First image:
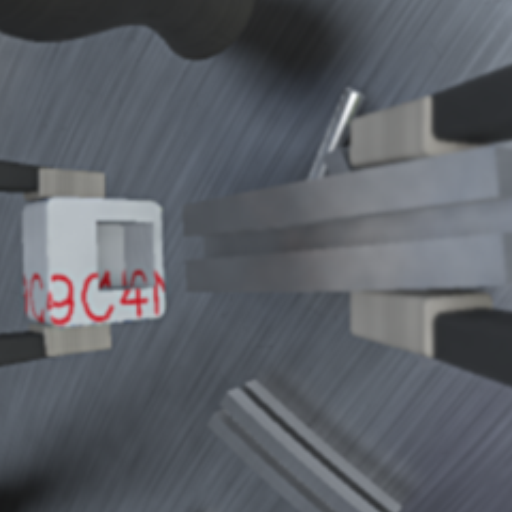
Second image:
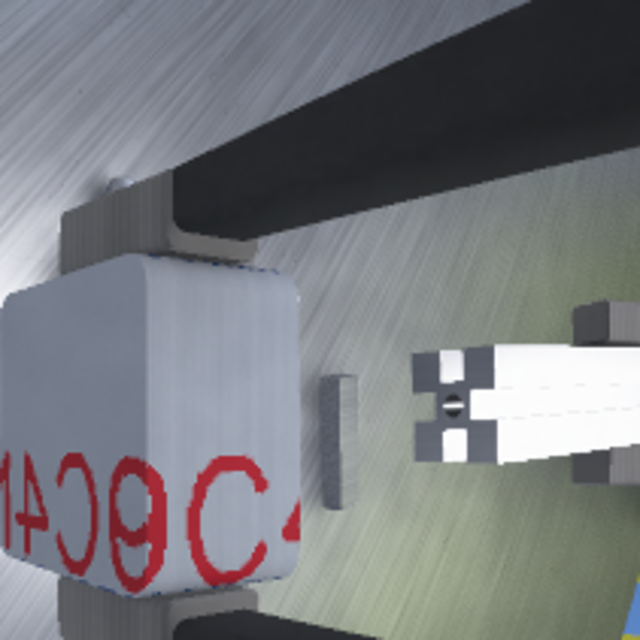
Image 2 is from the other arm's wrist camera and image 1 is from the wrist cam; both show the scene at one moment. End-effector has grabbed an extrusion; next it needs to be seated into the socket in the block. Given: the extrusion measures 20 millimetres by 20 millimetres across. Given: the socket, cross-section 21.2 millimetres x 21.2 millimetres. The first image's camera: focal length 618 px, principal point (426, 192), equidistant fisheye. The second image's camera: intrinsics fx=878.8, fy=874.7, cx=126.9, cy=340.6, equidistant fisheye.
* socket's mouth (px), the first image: (126, 255)
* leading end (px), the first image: (219, 247)
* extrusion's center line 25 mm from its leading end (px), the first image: (288, 241)
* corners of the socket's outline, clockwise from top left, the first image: (95, 220), (153, 221), (155, 287), (98, 291)
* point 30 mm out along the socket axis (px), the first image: (179, 254)
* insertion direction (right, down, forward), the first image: [-0.84, 0.09, 0.53]
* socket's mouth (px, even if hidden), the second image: (176, 414)
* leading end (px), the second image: (453, 406)
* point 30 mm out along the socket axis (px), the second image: (330, 414)
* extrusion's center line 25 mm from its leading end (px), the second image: (534, 401)
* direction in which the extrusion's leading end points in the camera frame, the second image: [-0.89, -0.01, -0.46]
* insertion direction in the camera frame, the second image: [-0.86, -0.05, -0.50]
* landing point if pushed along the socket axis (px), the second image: (199, 404)
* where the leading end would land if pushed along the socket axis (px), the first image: (110, 251)
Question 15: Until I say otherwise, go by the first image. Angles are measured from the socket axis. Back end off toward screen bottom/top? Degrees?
Toward screen top, 1.8°
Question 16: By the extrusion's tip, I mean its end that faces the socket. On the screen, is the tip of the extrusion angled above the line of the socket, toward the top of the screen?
No
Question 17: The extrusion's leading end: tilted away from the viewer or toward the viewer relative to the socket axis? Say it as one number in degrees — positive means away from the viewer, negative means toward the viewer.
2.6
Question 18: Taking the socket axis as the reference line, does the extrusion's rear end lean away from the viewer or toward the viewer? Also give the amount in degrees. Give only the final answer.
toward, 2.6 degrees
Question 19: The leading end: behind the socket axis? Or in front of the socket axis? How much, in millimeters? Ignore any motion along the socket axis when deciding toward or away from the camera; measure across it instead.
in front, 5.7 mm
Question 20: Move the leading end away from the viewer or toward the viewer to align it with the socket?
away
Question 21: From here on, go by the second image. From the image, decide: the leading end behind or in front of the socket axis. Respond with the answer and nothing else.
in front
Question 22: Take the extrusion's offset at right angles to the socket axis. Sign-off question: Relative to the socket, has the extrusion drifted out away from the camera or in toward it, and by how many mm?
In toward the camera, 5.7 mm
